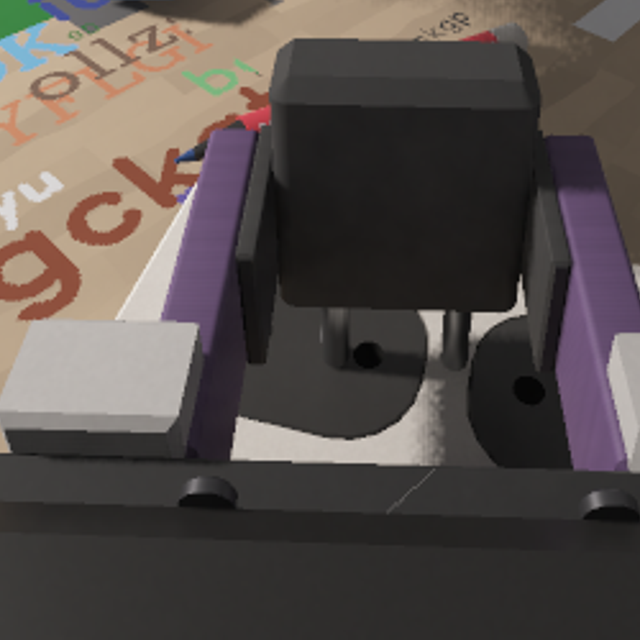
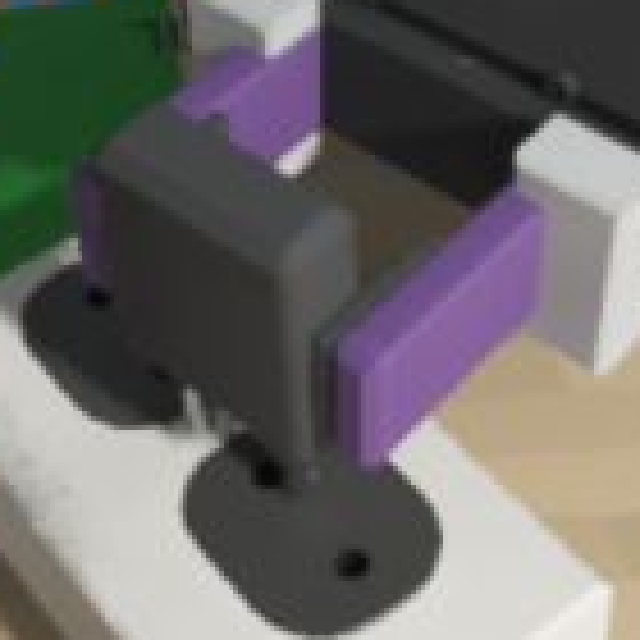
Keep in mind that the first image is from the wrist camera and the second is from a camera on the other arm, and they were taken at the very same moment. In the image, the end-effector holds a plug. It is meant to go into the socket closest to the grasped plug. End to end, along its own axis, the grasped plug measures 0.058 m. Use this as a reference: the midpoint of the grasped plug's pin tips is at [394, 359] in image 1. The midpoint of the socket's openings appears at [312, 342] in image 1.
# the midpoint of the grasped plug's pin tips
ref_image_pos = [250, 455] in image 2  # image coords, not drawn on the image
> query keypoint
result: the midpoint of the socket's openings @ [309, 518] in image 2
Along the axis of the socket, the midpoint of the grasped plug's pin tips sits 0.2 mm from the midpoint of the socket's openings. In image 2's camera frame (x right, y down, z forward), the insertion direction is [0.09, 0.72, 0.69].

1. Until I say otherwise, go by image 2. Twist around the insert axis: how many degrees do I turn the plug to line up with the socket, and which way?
12°, clockwise

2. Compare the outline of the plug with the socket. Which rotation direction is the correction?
Clockwise

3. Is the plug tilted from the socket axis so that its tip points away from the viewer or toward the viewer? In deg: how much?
0°

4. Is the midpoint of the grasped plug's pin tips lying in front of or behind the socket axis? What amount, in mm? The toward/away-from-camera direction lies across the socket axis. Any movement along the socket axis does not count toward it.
Behind, 11.7 mm

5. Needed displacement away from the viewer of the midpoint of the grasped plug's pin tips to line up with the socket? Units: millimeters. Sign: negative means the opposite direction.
-11.7

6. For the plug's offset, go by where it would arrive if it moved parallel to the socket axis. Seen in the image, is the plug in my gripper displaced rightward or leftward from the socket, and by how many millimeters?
Leftward, 7.4 mm

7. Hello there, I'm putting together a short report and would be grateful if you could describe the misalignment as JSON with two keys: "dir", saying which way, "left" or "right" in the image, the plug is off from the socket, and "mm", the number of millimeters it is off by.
{"dir": "left", "mm": 7.4}
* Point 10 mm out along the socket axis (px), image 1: [311, 299]
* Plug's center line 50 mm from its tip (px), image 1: [403, 109]
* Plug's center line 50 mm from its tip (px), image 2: [222, 218]
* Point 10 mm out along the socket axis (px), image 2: [305, 476]
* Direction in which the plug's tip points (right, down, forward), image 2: [0.08, 0.72, 0.69]
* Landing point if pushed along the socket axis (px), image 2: [250, 456]
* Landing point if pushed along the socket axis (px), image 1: [394, 360]

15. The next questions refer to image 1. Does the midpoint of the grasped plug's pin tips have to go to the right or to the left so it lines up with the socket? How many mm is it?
Left, 13.4 mm

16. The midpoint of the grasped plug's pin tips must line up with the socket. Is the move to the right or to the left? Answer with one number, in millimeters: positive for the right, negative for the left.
-13.4
